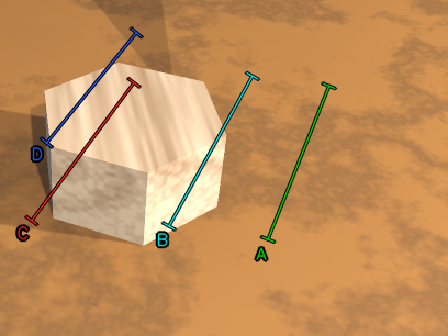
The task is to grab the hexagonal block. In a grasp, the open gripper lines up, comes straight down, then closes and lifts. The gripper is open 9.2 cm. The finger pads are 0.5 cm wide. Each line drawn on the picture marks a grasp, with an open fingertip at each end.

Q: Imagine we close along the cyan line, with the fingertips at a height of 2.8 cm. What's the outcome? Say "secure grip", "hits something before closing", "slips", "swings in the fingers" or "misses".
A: slips
